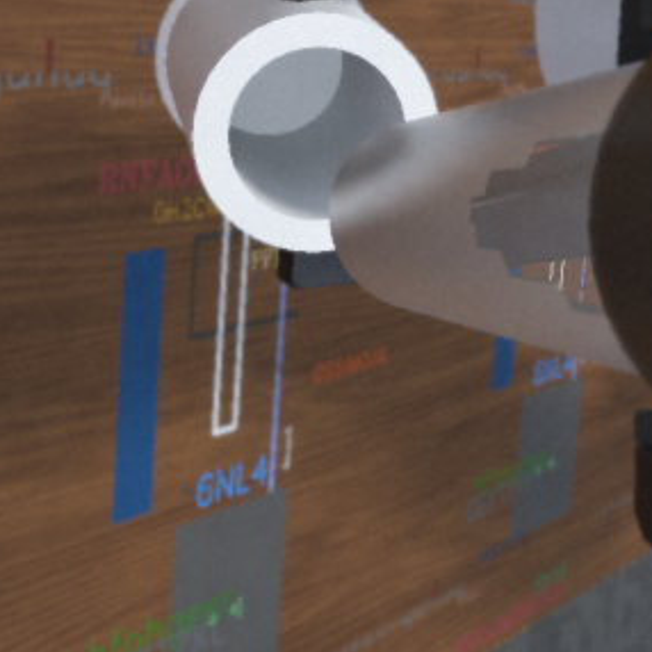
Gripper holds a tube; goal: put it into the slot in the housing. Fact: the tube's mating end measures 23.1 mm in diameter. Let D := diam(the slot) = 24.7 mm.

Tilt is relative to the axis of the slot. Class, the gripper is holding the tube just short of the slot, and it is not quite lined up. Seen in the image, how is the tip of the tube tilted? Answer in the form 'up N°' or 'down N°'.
down 16.0°
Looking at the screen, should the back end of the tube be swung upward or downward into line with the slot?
downward
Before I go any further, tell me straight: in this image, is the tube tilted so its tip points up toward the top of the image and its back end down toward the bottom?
No
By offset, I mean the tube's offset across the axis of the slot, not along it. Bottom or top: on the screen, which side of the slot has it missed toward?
bottom
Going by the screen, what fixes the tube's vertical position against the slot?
Bring it higher
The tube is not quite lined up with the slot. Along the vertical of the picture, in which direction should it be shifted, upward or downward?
Upward
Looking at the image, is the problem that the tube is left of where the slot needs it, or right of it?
It's right of it.
